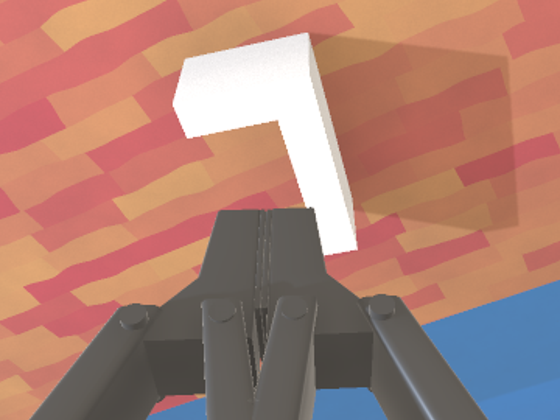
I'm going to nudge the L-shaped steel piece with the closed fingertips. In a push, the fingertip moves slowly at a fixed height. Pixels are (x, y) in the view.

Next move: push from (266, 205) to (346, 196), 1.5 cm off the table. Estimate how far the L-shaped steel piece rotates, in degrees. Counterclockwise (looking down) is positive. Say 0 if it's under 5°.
29
